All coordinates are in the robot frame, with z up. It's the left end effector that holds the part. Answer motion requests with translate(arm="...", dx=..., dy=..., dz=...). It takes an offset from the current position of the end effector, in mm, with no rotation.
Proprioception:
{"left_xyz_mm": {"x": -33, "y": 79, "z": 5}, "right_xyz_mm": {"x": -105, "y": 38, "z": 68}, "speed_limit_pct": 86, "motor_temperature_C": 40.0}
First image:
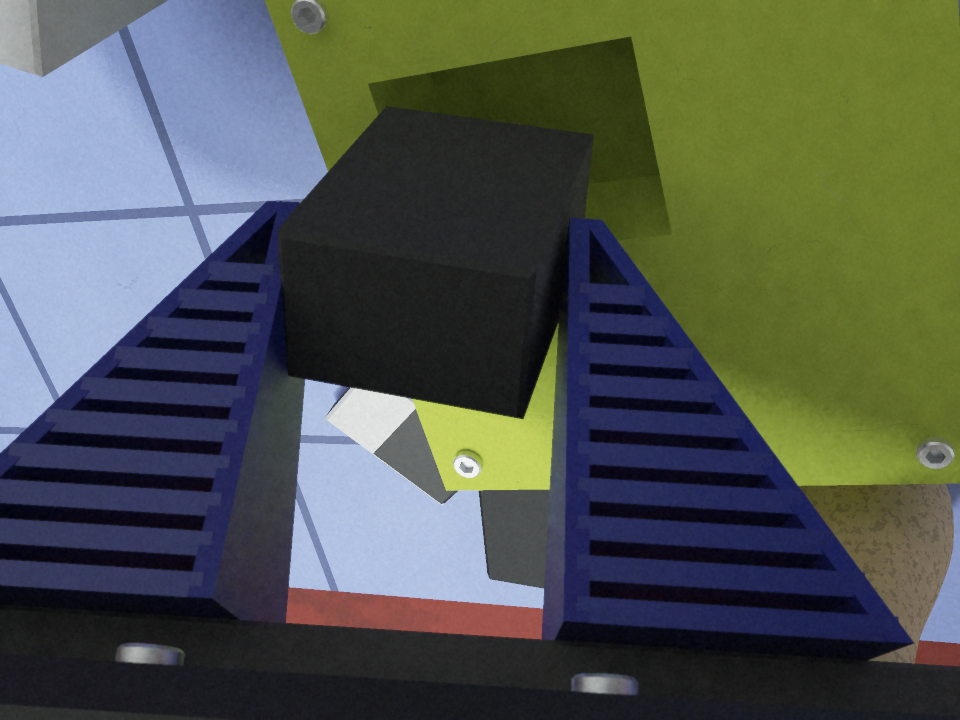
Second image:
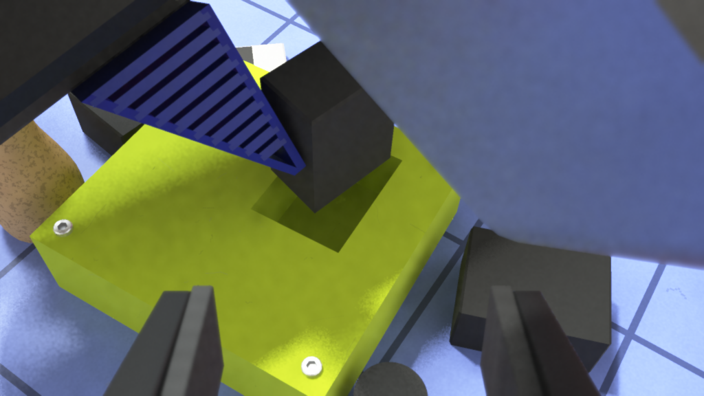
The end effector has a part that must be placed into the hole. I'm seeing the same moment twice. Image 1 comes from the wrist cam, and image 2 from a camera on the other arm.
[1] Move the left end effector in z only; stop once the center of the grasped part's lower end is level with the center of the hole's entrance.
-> translate(arm="left", dx=0, dy=0, dz=-1)

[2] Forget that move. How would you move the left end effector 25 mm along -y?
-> translate(arm="left", dx=0, dy=-25, dz=0)
